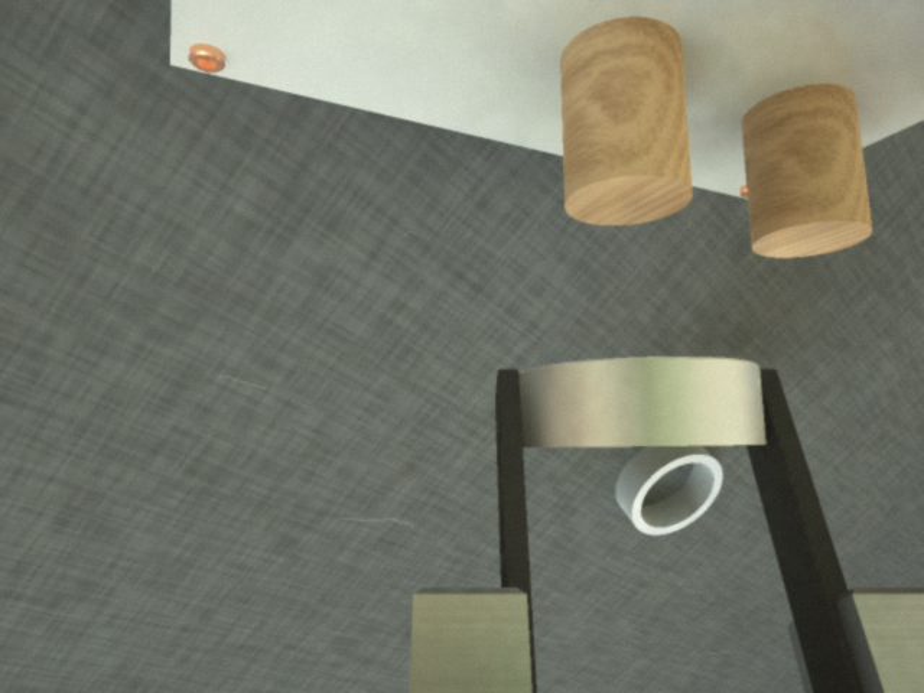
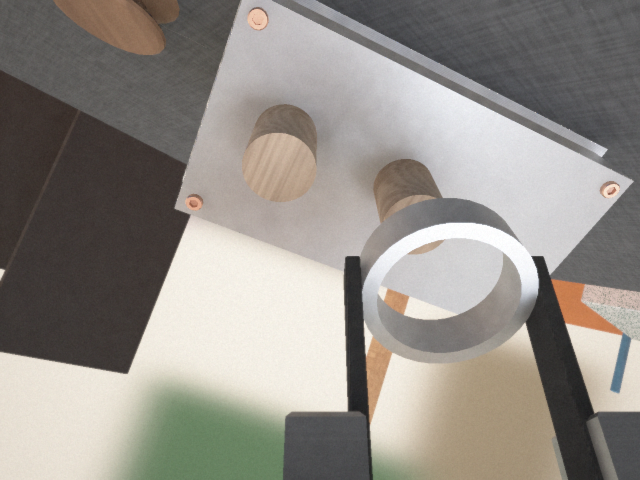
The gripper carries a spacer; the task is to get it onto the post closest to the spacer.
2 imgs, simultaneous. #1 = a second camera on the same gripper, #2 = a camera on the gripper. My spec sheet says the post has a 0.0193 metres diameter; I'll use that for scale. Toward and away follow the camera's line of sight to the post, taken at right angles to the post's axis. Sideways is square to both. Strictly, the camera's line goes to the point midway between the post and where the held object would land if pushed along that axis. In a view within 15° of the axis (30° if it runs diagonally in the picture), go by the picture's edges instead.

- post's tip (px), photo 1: [627, 202]
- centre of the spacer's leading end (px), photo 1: [632, 371]
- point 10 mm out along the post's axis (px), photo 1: [630, 264]
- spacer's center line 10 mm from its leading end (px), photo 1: [635, 437]
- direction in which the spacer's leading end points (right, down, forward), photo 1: [-0.01, -0.99, 0.15]
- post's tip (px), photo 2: [416, 225]
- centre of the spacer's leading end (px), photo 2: [437, 269]
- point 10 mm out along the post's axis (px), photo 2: [423, 245]
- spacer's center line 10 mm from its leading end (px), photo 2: [447, 296]
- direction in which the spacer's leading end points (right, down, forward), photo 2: [0.01, -0.50, 0.87]
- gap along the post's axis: 26.1 mm
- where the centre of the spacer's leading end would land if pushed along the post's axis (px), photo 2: [416, 213]
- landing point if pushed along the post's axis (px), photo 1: [624, 212]

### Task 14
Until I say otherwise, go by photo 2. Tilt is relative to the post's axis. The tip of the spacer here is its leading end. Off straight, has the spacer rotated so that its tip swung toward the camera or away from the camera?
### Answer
Away from the camera

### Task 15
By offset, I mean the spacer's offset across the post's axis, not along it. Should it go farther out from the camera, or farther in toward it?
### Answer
Farther out from the camera, 3.8 mm.

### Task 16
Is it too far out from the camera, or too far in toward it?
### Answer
Too far in toward the camera, 3.8 mm.

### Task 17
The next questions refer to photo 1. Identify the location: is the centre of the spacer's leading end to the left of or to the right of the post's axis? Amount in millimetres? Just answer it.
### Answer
left, 0.5 mm
